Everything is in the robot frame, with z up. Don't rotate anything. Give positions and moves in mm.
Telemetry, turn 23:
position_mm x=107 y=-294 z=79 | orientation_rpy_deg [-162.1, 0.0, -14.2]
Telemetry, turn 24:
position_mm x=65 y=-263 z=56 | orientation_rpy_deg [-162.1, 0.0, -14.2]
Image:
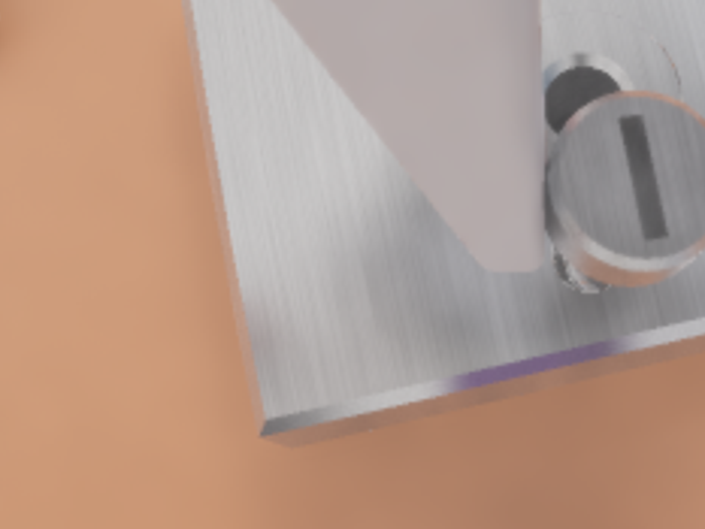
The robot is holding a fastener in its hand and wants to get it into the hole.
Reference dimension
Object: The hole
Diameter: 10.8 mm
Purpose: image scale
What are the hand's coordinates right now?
x=65 y=-263 z=56
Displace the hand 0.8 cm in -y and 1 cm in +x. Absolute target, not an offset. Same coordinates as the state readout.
x=75 y=-271 z=56
